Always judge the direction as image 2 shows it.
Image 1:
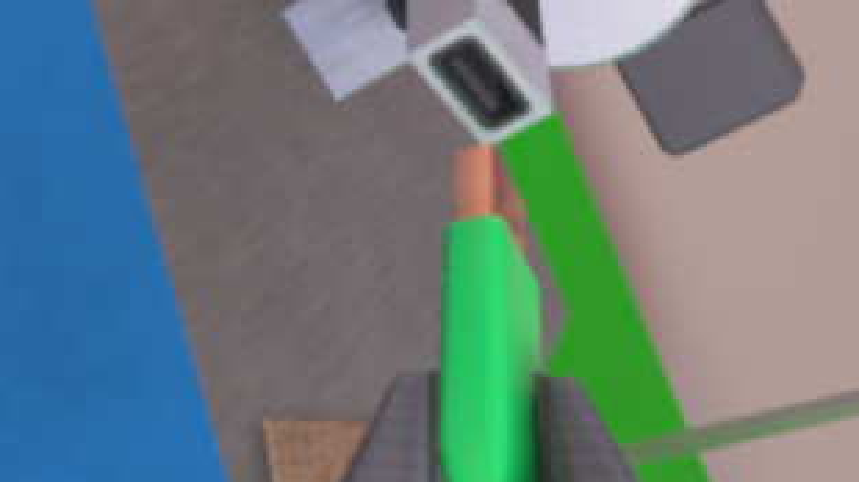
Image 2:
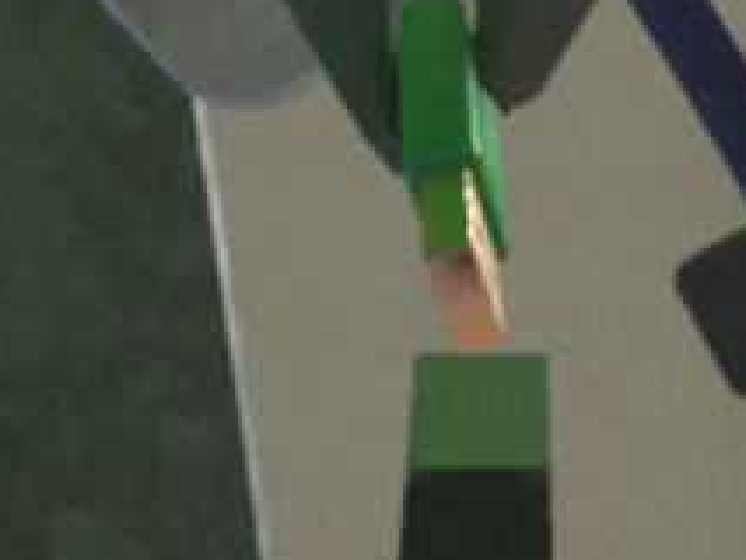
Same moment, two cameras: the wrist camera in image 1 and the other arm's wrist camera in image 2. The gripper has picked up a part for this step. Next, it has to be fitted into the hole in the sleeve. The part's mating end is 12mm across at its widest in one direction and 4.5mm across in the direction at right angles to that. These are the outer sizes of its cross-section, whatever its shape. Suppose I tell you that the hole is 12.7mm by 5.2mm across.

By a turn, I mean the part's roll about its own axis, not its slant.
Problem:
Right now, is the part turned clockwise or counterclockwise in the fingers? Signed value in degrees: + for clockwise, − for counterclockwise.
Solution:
21
